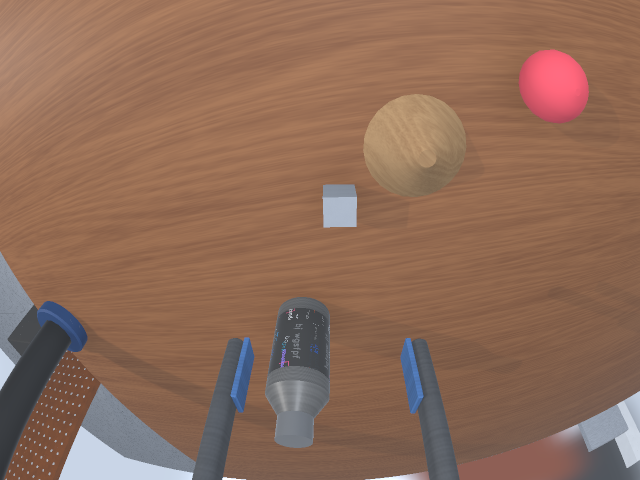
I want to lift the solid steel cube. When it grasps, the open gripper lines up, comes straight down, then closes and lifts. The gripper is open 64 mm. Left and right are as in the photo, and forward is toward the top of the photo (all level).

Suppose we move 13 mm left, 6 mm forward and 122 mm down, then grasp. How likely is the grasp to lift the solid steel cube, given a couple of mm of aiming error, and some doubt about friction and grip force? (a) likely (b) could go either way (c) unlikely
b

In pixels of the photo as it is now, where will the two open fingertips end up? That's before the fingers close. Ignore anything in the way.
(267, 207) and (354, 206)

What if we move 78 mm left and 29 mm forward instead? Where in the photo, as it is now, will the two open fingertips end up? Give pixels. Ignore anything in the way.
(83, 284) and (204, 293)

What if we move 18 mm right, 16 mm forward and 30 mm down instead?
(298, 275) and (433, 274)

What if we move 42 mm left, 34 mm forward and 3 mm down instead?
(144, 277) and (301, 282)

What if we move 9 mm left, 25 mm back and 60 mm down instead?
(261, 295) and (364, 296)

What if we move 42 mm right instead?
(351, 349) and (488, 340)

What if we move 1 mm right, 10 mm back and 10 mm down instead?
(261, 343) and (397, 344)

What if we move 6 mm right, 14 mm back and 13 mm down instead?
(272, 343) and (404, 342)

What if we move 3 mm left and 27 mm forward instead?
(235, 301) and (408, 302)
